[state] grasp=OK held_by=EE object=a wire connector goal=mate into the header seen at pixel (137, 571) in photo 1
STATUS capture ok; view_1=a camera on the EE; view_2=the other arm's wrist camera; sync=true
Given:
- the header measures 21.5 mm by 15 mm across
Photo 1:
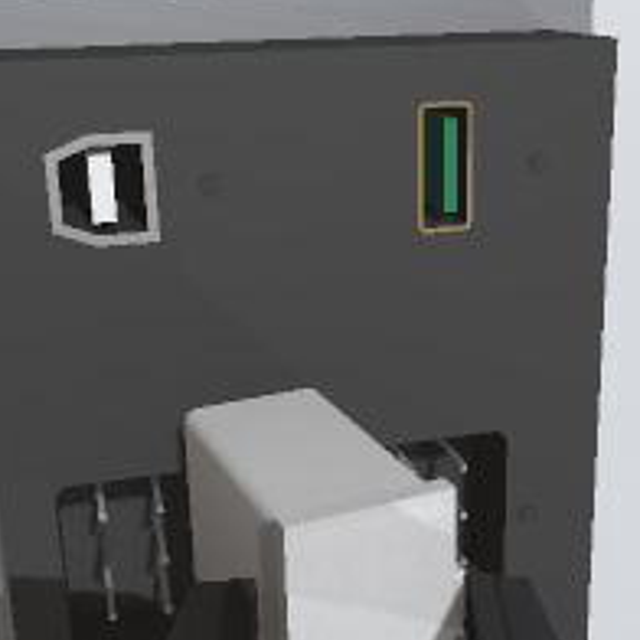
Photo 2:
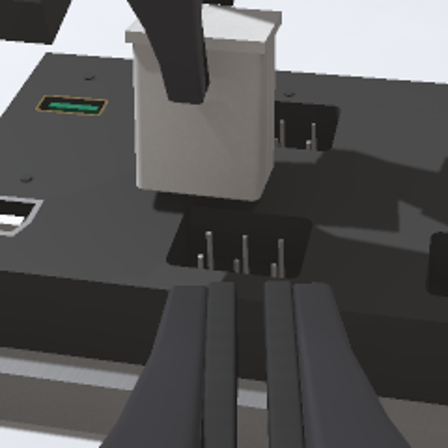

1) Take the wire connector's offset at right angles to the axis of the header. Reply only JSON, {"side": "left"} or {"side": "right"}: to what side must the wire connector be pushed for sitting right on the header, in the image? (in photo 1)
{"side": "left"}

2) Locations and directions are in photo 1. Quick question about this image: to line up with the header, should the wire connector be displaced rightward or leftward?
It should be displaced leftward.

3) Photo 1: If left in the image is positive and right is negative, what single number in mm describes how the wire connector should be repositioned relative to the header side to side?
+14.0 mm

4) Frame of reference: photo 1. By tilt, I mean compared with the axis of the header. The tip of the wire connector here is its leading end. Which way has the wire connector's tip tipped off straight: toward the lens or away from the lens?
Toward the lens, by 2°.

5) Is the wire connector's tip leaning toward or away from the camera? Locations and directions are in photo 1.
It's leaning toward the camera.

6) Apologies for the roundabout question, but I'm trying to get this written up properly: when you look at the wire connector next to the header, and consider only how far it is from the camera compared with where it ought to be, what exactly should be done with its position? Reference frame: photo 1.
Move it farther from the camera

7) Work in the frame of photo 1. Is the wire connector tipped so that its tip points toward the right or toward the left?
Its tip points toward the left.

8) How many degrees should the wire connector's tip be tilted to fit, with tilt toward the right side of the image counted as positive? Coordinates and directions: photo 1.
10°

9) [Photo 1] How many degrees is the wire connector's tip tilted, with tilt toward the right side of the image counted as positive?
-10°
